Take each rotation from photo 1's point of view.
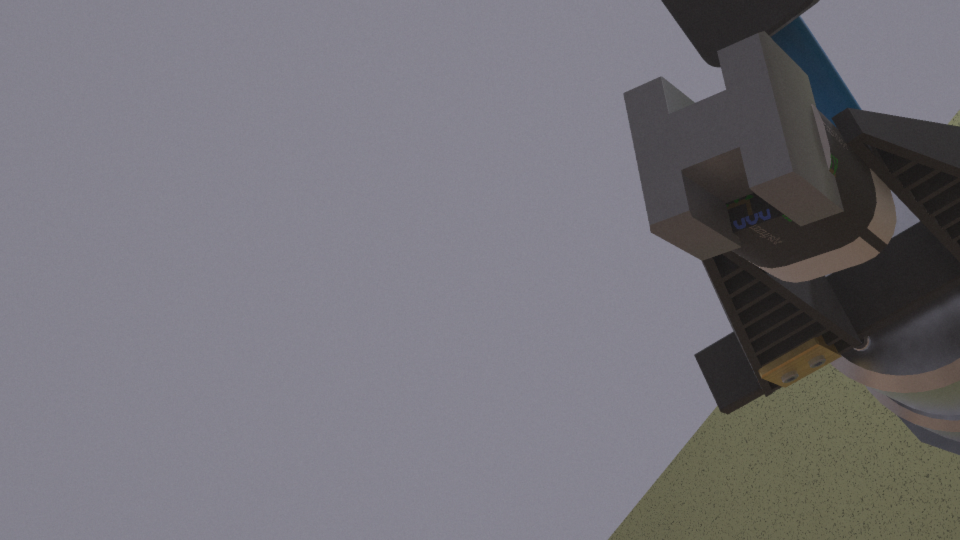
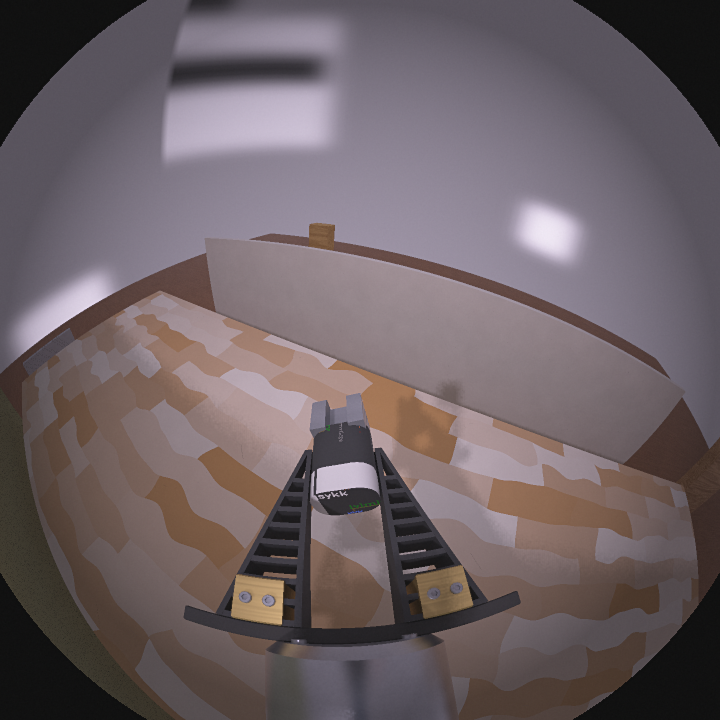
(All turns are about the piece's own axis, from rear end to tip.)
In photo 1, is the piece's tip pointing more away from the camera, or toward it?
toward
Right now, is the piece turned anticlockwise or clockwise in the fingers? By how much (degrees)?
clockwise, 14°
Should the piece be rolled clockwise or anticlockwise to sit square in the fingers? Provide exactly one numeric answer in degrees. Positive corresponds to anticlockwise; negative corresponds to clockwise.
+14
